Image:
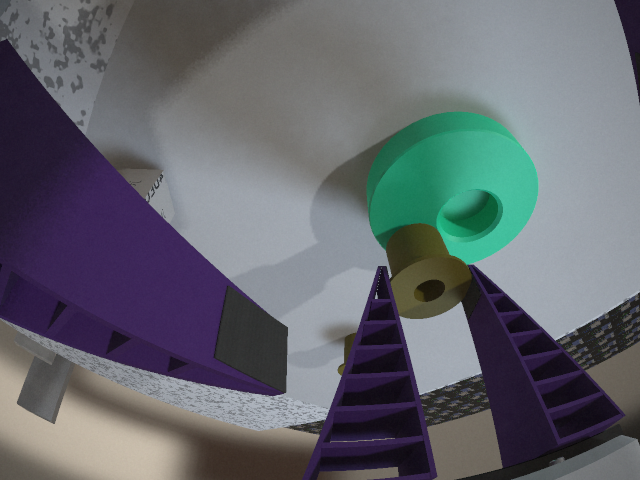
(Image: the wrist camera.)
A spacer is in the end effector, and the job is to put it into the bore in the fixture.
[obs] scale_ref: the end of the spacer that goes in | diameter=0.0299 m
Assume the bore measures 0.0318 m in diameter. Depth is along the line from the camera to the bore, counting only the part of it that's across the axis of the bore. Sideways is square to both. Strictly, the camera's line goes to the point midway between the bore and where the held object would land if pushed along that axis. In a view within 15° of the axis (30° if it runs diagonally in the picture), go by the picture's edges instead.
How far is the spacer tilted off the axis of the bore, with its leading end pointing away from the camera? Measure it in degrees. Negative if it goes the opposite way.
5
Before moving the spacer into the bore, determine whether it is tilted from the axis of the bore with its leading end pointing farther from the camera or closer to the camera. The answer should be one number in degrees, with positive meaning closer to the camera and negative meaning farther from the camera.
-5
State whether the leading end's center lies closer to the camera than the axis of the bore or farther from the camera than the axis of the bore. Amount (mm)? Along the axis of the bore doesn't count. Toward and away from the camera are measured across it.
Farther, 4.4 mm
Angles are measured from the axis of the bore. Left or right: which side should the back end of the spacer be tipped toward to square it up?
Left
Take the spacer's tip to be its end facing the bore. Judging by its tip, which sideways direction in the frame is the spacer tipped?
Left
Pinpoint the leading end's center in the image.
(414, 246)
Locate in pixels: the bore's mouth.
(470, 217)
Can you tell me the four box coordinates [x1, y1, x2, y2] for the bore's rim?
[440, 192, 499, 239]
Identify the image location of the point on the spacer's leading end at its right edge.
(441, 236)
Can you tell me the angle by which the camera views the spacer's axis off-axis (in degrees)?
43°
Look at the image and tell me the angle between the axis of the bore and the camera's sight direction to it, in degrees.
46°
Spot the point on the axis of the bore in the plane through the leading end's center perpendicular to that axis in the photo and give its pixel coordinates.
(472, 223)
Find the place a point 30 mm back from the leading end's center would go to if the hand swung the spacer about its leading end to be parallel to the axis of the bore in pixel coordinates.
(423, 295)
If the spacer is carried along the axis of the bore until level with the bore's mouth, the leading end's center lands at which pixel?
(413, 241)
